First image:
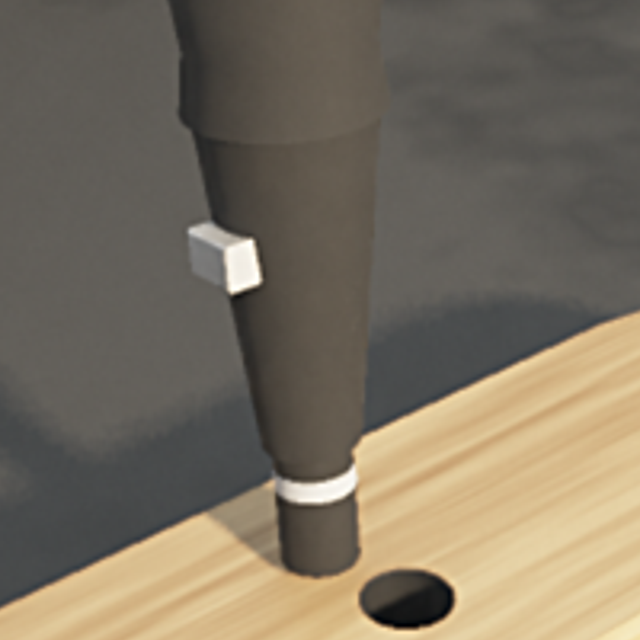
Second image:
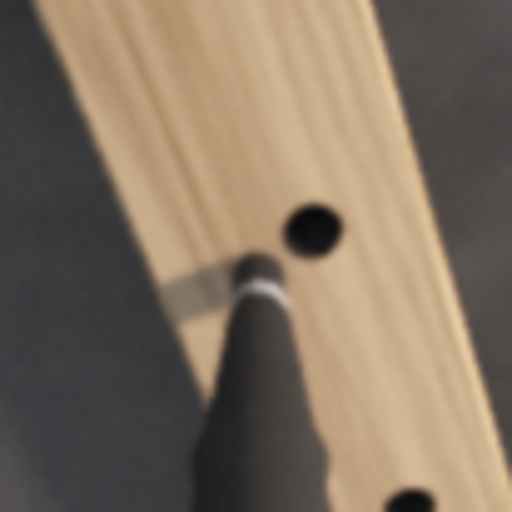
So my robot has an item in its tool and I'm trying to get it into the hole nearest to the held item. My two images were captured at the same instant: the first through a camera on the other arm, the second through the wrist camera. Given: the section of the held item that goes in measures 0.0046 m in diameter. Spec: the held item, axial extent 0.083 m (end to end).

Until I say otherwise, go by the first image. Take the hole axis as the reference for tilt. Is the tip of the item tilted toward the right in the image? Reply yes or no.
yes
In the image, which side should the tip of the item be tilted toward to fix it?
Left
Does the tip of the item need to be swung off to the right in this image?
No.
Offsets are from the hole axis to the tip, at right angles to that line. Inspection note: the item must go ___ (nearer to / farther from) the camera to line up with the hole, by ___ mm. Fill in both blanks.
Nearer to, 3 mm
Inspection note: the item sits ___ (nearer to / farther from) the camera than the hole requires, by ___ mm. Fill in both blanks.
Farther from, 3 mm
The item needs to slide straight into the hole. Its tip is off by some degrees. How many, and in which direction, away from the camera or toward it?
7 degrees, toward the camera.
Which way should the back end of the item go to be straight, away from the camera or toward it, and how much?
Toward the camera, 7 degrees.
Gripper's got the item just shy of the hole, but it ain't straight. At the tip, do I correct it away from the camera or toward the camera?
Away
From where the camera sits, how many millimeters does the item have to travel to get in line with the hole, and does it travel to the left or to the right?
5 mm, to the right
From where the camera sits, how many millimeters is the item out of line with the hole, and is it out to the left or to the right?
5 mm, to the left
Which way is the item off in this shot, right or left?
It's off to the left.
